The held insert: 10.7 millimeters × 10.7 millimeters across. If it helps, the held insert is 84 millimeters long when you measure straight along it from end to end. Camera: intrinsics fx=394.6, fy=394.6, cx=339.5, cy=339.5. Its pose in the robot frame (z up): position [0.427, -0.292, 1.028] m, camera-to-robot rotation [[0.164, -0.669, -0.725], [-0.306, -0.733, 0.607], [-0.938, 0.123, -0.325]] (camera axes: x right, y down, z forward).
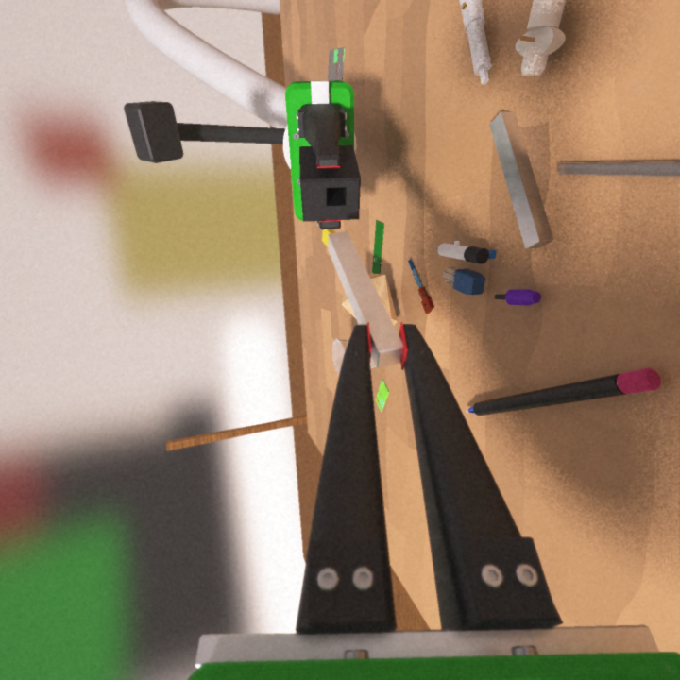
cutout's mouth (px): (336, 197)
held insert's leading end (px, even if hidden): (337, 240)
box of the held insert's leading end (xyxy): [328, 231, 346, 249]
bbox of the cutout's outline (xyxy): [326, 187, 346, 206]
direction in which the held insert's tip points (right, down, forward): [-0.26, -0.73, 0.64]
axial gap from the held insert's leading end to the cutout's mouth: 31.5 mm
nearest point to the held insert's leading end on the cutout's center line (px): (340, 227)
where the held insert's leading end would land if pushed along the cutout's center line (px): (333, 210)

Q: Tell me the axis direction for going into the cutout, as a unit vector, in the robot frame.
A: [0.00, 0.97, -0.23]

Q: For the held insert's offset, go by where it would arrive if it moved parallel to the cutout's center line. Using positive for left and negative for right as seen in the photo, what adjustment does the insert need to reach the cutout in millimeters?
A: -2.6 mm

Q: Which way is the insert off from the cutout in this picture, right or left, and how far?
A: Left, 2.6 mm

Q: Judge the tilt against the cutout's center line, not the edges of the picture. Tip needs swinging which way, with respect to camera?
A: Away from the camera.

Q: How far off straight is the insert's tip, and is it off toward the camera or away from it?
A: 2°, toward the camera

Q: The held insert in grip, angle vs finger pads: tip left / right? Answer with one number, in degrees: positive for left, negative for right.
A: 14

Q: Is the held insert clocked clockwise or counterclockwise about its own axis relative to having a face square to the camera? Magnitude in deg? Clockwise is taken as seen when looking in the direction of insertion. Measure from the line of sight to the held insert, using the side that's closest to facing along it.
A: clockwise, 20°

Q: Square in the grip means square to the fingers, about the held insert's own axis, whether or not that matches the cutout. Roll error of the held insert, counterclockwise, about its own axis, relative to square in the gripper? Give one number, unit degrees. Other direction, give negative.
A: 0

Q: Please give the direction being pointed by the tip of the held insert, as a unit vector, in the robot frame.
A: [-0.02, 1.00, -0.06]

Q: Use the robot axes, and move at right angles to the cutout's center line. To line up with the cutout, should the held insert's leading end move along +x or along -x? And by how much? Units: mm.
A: +x, 8.4 mm

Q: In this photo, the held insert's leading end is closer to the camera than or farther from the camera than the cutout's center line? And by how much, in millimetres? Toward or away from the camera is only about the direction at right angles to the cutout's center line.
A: farther, 8.0 mm

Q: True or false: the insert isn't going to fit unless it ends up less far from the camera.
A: True

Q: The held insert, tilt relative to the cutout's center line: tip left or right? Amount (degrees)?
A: left, 10°

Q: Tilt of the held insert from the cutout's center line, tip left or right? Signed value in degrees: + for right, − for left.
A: -10
